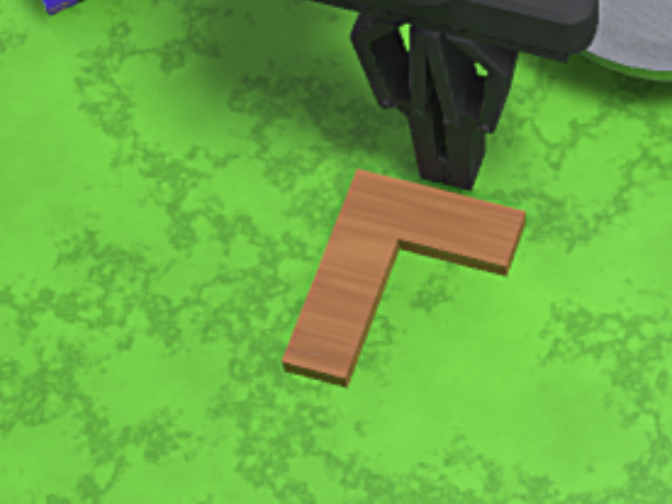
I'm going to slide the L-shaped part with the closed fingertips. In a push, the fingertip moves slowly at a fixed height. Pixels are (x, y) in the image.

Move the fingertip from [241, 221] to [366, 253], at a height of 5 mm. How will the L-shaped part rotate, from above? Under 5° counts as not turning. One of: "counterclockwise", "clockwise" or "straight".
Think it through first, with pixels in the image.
In the image, it goes mostly right.
The center of mass is at [389, 260].
The push's line passes through the center of mass.
Pushing right, through the center of mass, slides it with almost no turn.
Answer: straight
